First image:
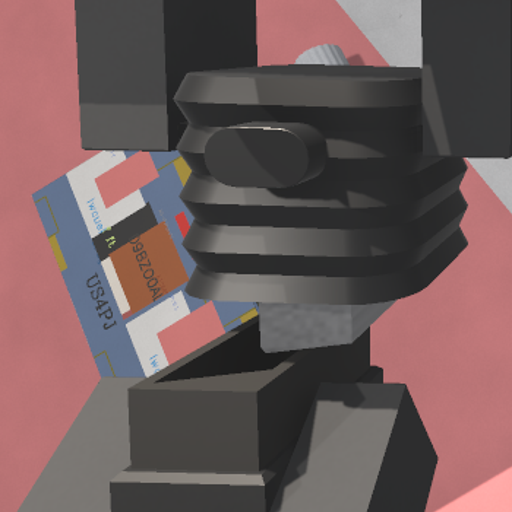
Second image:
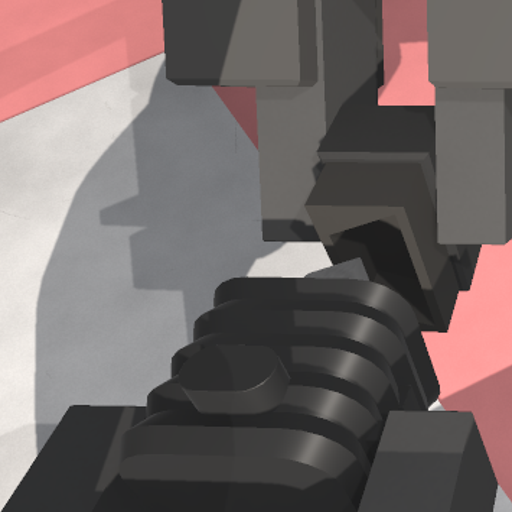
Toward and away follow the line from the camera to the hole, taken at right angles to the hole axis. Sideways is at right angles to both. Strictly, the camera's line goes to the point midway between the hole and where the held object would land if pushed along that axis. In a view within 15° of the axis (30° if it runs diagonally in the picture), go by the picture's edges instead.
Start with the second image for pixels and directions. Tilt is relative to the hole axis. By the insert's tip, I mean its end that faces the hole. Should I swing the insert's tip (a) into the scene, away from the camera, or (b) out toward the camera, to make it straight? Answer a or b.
b
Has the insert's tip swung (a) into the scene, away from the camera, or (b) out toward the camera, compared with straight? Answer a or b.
a
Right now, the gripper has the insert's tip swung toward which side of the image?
Right
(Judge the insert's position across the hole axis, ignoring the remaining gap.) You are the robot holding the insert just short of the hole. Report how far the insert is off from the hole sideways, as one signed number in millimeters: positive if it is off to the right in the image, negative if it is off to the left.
-2.6 mm
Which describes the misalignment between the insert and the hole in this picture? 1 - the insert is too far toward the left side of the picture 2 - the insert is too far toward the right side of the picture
1
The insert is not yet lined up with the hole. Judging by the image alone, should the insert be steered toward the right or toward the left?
Toward the right
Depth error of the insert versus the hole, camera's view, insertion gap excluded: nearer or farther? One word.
farther
